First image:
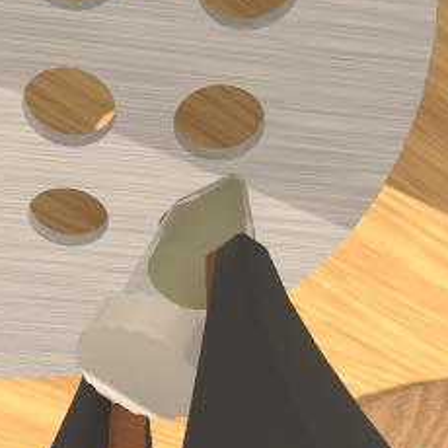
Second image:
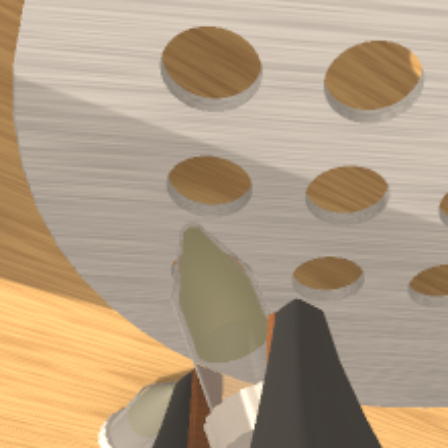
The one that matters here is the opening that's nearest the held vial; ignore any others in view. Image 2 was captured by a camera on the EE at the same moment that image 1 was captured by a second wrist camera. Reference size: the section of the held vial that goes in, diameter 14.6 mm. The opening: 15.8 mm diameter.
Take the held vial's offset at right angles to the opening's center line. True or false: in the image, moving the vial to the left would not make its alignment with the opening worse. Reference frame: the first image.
True
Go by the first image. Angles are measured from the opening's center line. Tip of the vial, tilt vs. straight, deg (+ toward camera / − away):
-5.9°
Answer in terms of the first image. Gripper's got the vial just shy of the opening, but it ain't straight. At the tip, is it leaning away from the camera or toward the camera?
Away
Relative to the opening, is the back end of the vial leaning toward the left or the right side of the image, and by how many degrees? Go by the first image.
Toward the left side, 19.7 degrees
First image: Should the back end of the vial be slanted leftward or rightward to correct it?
It should be slanted rightward.
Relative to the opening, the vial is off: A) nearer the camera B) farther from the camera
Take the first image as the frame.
B
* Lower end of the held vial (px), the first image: [236, 182]
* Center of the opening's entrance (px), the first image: [219, 124]
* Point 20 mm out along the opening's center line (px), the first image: [223, 207]
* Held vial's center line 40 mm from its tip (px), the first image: [145, 361]
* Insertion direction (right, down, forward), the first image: [0.00, -0.81, 0.58]
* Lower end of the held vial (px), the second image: [190, 229]
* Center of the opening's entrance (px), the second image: [209, 187]
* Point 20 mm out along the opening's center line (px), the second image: [204, 275]
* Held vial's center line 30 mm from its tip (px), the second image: [247, 374]
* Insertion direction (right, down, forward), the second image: [0.00, -0.87, 0.49]
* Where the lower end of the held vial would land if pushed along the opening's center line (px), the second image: [194, 178]
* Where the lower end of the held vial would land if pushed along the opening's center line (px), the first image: [233, 136]
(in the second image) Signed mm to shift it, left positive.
-2.9 mm
